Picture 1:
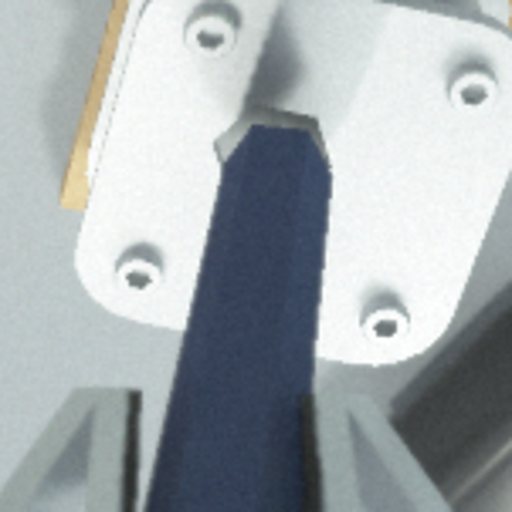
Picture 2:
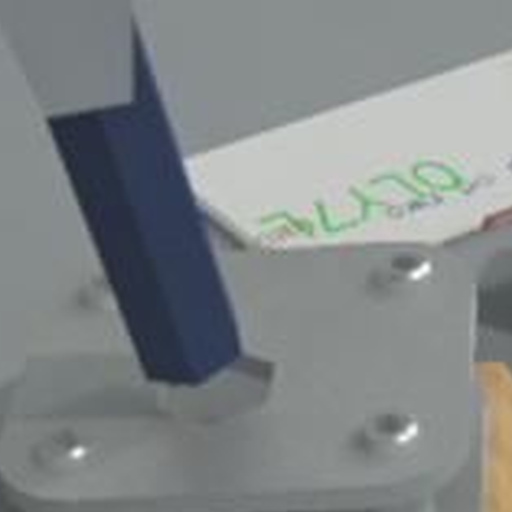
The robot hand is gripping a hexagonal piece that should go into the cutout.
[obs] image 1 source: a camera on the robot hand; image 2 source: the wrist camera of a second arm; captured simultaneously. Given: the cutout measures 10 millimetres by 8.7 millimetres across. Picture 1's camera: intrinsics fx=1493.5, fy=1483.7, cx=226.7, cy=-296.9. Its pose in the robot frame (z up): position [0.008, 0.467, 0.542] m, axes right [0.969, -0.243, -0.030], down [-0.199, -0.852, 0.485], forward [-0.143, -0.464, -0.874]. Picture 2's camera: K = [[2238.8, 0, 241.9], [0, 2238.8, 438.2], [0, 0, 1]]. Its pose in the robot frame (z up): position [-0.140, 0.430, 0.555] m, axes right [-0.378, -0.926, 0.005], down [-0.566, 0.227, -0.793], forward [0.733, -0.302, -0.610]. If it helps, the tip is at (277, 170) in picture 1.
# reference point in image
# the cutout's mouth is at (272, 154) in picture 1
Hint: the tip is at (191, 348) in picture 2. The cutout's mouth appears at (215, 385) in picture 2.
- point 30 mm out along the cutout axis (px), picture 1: (289, 464)
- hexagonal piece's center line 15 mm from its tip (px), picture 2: (136, 196)
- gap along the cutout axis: 3.5 mm
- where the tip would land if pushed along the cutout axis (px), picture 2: (198, 386)
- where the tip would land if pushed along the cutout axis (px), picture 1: (276, 141)
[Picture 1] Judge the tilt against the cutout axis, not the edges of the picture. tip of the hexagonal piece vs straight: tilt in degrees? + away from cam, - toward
+7.4°
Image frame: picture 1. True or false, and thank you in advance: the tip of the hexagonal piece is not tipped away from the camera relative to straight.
False
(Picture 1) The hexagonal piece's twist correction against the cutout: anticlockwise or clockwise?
The twist correction is clockwise.
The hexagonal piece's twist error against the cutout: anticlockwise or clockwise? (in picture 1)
The twist error is anticlockwise.
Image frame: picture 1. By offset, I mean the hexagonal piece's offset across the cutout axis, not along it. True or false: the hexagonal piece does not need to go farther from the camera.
False
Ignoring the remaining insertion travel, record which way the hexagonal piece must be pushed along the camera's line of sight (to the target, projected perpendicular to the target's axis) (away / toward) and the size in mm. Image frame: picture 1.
Away, 1.2 mm
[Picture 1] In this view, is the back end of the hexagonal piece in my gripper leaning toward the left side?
Yes
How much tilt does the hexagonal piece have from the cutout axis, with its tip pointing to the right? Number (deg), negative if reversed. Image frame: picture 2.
6.8
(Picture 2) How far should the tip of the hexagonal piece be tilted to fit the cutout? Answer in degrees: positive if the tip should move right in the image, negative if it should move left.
-6.8°
